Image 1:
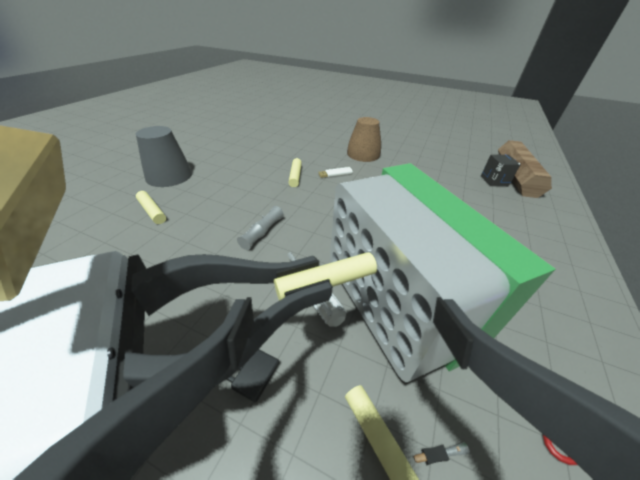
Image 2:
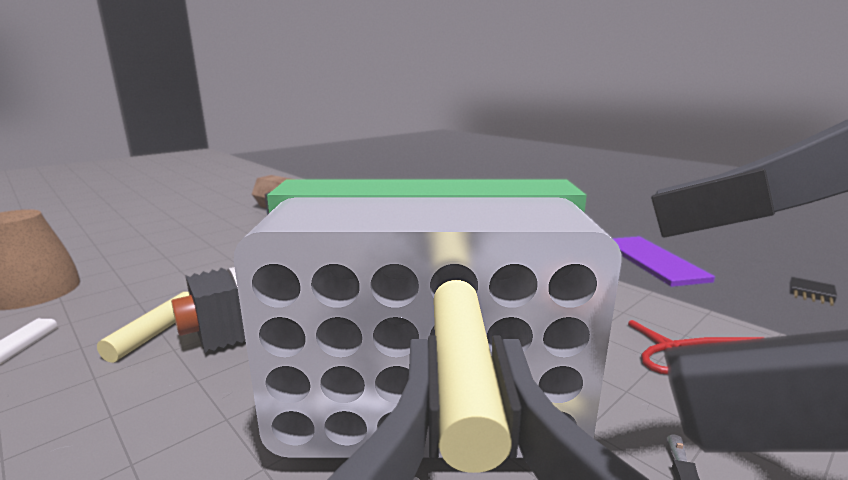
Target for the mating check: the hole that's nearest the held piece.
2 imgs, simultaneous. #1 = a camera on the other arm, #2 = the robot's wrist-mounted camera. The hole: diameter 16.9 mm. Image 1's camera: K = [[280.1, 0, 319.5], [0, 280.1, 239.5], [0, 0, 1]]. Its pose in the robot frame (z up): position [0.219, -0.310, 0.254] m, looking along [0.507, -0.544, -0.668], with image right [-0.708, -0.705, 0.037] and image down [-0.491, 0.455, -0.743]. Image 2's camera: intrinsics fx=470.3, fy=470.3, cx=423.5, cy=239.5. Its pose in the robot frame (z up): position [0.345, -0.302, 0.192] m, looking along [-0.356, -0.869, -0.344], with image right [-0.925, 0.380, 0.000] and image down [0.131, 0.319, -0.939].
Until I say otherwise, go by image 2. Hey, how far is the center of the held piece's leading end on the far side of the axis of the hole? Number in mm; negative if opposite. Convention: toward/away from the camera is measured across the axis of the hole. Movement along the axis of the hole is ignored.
0.8

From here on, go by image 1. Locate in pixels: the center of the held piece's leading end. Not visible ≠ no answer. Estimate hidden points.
(370, 263)

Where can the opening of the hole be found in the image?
(382, 259)

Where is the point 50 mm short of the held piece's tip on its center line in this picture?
(299, 284)

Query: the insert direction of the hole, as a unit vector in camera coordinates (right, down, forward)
[0.92, -0.23, 0.31]

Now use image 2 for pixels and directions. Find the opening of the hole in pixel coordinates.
(454, 286)

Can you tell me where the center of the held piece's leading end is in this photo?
(455, 300)

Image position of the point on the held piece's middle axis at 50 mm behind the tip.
(469, 400)

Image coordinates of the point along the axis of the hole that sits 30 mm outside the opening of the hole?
(460, 331)

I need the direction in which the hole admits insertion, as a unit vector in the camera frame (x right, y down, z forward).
[0.00, -0.34, 0.94]

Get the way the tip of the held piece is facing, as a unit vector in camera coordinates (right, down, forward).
[0.00, -0.34, 0.94]

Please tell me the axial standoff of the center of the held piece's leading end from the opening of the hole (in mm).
9.0 mm

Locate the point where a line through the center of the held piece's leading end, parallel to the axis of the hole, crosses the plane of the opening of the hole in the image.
(453, 288)

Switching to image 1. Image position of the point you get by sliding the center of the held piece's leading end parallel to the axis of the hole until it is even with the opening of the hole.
(382, 259)
